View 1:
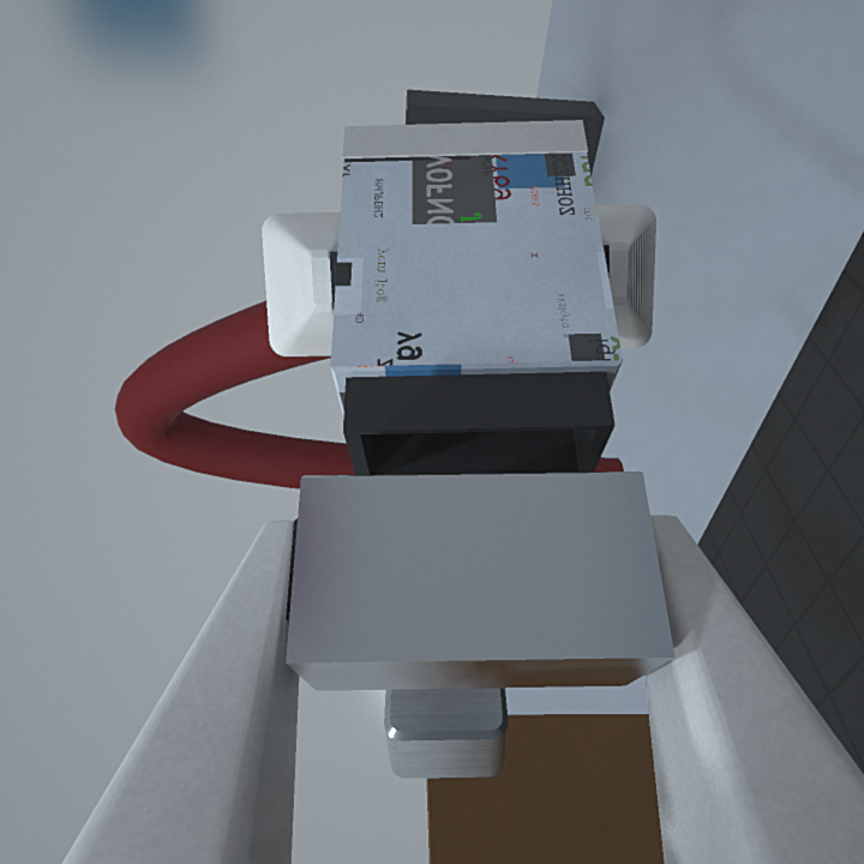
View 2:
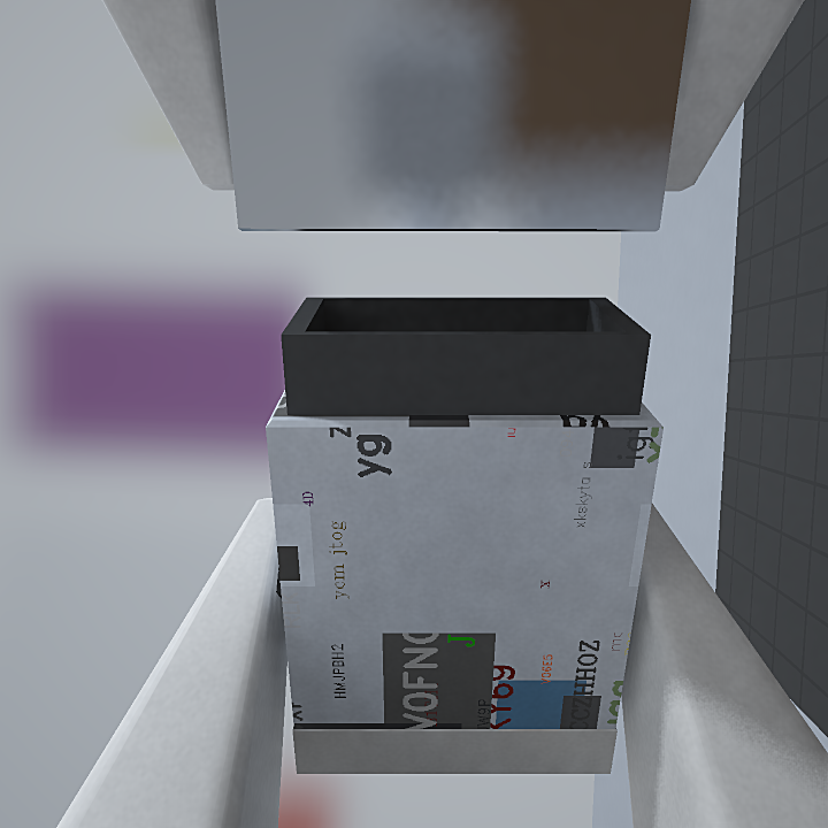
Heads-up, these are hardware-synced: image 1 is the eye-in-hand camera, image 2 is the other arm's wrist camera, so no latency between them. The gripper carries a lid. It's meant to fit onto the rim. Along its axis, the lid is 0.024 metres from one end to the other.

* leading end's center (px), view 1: [468, 505]
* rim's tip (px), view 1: [476, 455]
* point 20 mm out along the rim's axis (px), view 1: [482, 575]
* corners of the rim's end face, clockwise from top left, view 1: [342, 431], [615, 425], [591, 477], [357, 482]
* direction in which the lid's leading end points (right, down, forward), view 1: [-0.01, -0.88, 0.47]
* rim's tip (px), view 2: [460, 313]
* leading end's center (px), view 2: [444, 219]
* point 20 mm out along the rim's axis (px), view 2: [465, 141]
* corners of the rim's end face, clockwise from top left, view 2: [306, 297], [605, 297], [651, 334], [280, 334]
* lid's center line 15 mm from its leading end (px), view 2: [447, 87]
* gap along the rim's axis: 10.8 mm
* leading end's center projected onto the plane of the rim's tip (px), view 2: [443, 304]
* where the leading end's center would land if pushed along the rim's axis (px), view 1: [465, 441]
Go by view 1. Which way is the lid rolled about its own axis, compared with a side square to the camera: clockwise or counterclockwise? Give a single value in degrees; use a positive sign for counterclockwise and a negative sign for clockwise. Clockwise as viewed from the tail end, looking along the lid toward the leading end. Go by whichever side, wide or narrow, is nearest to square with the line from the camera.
-3
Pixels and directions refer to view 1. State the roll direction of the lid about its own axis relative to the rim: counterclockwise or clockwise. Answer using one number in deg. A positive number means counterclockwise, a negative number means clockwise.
-1
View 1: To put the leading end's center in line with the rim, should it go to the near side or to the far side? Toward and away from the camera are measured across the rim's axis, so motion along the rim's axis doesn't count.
far side
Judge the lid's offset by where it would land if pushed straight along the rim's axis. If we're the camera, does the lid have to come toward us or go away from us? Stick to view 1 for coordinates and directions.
away from us
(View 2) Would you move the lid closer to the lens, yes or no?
Yes
